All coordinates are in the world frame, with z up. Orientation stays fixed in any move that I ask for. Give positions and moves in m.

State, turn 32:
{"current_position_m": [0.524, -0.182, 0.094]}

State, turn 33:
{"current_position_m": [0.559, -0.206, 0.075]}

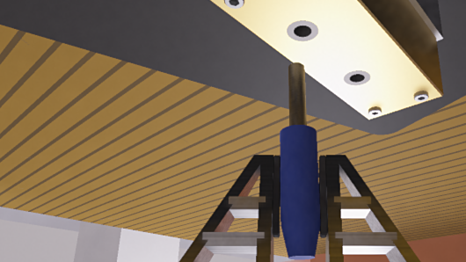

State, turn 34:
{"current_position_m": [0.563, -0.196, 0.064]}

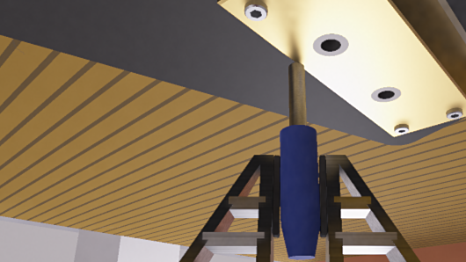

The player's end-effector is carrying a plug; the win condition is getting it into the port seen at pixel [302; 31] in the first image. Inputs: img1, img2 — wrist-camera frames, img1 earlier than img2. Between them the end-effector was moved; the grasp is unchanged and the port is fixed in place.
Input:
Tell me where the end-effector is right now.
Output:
[0.563, -0.196, 0.064]

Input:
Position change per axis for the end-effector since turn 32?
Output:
[0.039, -0.014, -0.030]
